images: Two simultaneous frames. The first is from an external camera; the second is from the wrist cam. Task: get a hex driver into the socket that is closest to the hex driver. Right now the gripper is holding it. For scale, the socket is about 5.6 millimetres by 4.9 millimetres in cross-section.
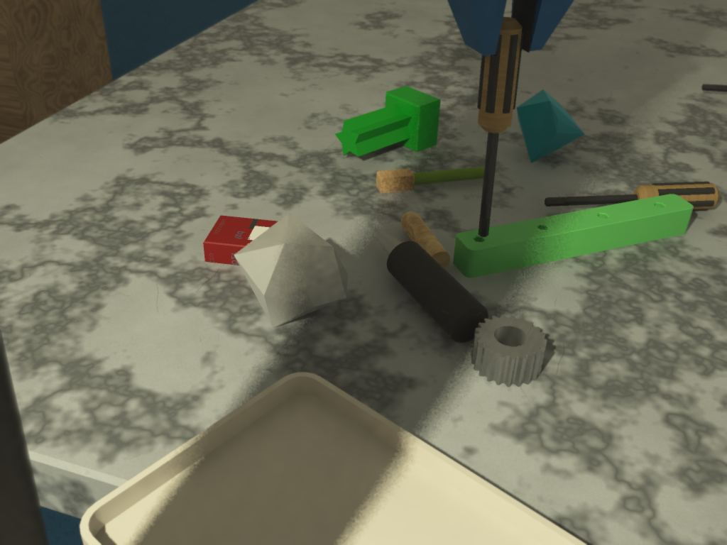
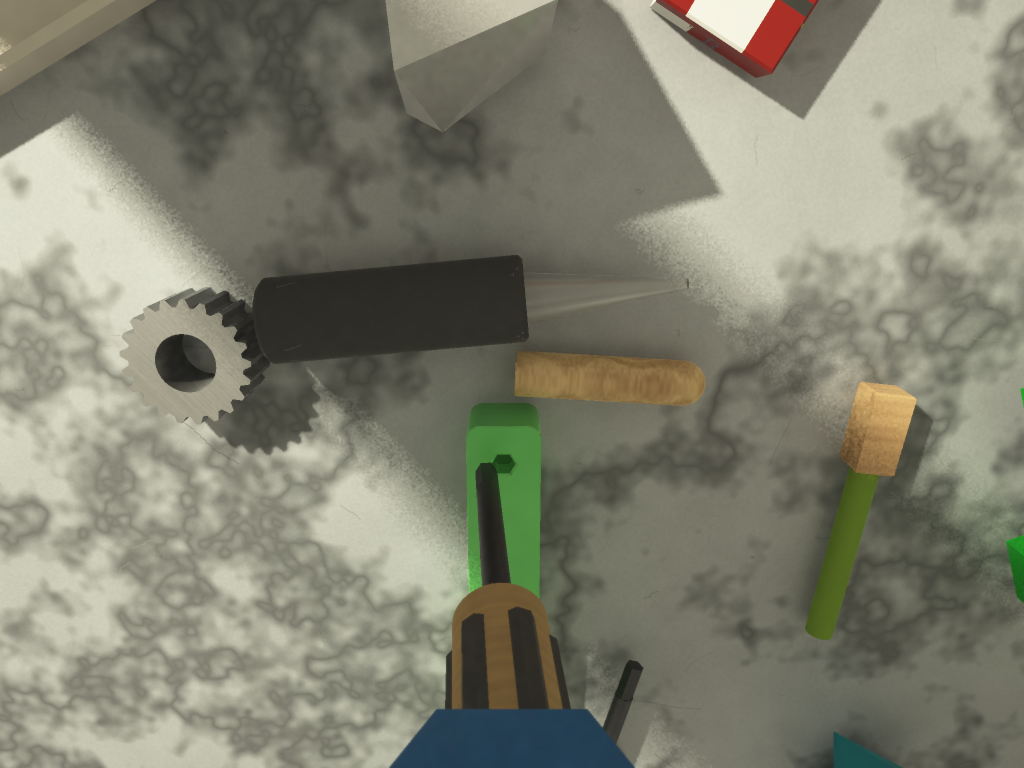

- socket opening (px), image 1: (479, 238)
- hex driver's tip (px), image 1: (483, 235)
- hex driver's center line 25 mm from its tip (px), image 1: (488, 187)
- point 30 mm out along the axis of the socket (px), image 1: (486, 184)
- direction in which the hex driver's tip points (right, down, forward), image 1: [-0.01, 0.87, 0.50]
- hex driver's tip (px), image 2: (486, 470)
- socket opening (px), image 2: (503, 464)
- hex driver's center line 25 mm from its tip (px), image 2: (491, 525)
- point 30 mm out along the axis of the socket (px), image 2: (501, 527)
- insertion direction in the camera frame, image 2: [0.00, -0.31, 0.95]
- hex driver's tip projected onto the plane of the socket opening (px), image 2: (486, 463)
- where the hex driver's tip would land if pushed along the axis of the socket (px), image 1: (482, 242)

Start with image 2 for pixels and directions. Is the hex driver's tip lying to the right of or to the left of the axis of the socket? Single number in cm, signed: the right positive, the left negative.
-0.39

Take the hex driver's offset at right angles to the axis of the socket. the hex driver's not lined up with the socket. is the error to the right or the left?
to the left

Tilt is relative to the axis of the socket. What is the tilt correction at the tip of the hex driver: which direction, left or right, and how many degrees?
Right, 4°

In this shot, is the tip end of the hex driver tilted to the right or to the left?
It's tilted to the left.

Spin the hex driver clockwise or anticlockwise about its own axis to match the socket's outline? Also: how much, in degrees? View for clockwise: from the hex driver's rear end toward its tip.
0°

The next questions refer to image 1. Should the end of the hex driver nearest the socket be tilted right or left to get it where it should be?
left

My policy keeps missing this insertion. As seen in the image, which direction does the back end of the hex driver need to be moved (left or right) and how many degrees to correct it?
Right, 2 degrees
